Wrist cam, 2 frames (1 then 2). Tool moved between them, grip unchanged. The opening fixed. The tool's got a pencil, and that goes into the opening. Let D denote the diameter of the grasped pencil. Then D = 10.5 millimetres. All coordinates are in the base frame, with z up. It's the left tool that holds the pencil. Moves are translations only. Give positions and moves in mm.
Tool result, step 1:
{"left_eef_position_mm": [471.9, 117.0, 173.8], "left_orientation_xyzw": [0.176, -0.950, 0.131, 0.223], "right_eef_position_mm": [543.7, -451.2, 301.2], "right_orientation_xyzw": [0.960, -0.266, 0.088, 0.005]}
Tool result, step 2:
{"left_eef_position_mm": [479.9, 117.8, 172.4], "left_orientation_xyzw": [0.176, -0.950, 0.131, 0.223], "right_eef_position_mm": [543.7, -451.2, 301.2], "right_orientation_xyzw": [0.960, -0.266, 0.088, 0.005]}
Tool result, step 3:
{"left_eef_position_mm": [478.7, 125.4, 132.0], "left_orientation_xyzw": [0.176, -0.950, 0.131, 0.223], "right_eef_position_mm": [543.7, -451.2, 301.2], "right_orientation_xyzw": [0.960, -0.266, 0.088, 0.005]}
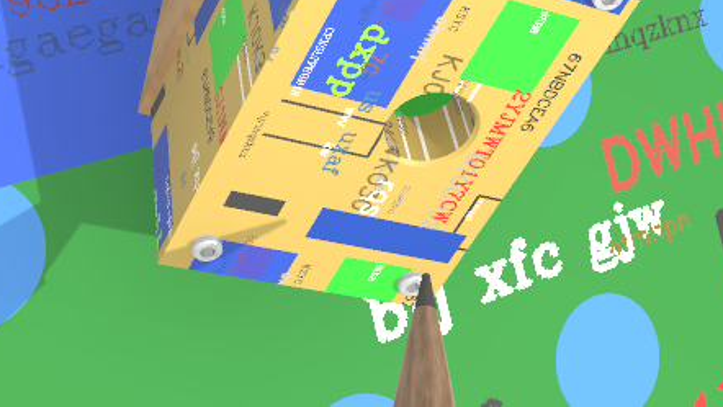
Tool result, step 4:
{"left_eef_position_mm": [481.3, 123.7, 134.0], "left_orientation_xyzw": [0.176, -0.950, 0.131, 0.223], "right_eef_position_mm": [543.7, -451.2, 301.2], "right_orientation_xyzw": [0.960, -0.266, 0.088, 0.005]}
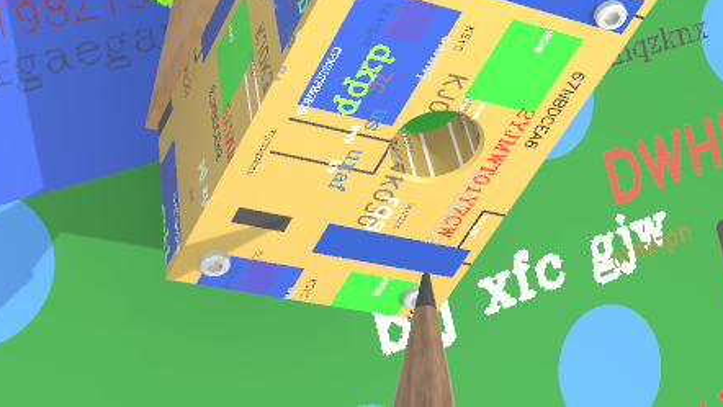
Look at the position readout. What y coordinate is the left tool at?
123.7 mm
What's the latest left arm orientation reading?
[0.176, -0.950, 0.131, 0.223]
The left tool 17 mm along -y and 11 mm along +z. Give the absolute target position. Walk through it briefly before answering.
Now at [481.3, 123.7, 134.0]
Move by [0.0, -17.0, 11.0]
x: 481.3 + 0.0 = 481.3
y: 123.7 - 17.0 = 106.7
z: 134.0 + 11.0 = 145.0
=> [481.3, 106.7, 145.0]
